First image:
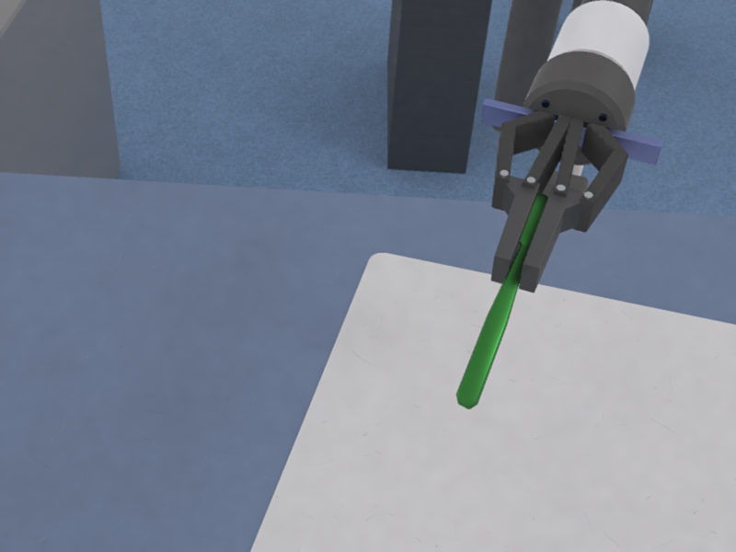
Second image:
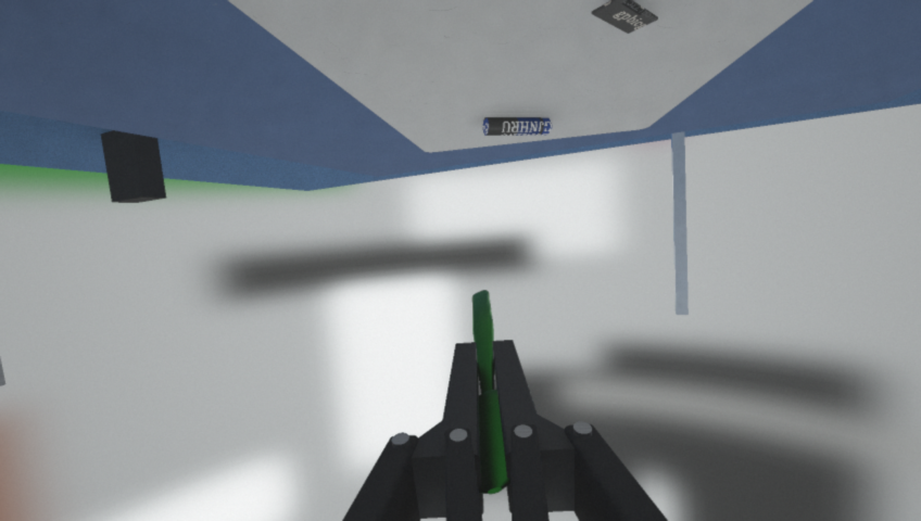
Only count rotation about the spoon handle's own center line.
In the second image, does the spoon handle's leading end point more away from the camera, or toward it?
Away
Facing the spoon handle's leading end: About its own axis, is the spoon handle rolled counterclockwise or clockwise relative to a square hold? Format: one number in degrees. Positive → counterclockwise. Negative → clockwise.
-19
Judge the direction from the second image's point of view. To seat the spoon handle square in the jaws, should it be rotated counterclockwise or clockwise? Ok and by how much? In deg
Clockwise, 19°
